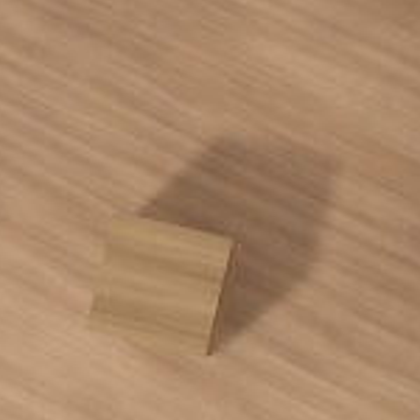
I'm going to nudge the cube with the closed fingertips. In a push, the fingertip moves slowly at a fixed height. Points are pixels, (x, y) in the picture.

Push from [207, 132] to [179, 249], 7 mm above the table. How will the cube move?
It slides along with almost no turn.
